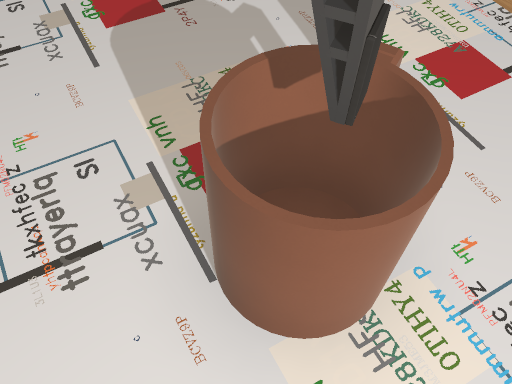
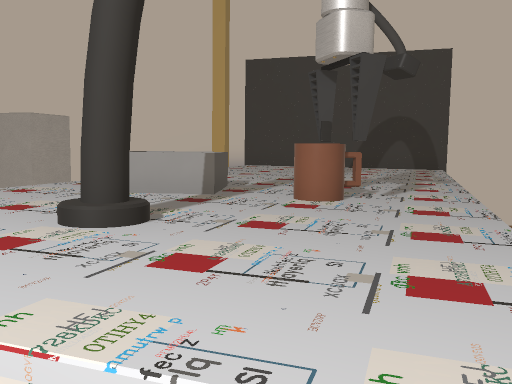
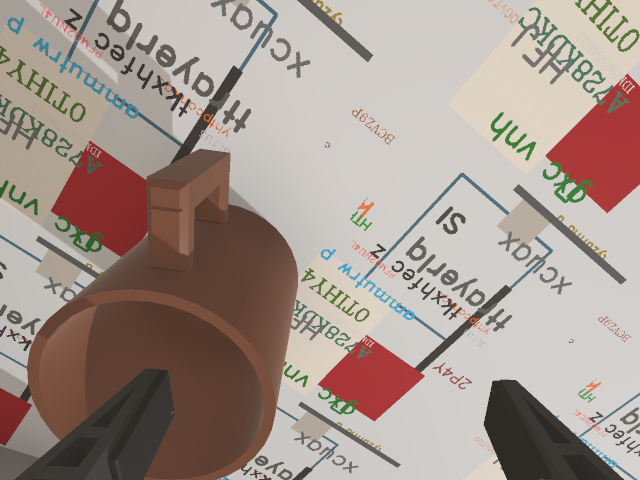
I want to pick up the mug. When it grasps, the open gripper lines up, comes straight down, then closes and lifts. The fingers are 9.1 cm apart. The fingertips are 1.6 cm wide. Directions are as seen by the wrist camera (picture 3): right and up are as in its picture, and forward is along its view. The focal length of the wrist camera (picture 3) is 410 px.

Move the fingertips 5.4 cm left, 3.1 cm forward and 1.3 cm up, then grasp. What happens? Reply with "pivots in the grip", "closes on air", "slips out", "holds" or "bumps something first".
holds

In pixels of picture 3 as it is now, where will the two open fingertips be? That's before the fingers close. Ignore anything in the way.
(55, 323) and (303, 330)

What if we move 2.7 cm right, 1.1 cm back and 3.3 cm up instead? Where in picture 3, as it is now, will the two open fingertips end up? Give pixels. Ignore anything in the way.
(259, 282) and (611, 290)

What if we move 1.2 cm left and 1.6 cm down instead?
(130, 447) and (444, 458)

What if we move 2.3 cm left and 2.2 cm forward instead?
(128, 368) and (393, 376)

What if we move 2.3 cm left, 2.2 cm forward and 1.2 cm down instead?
(127, 404) and (392, 413)

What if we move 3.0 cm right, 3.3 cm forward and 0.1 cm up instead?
(285, 355) and (532, 363)
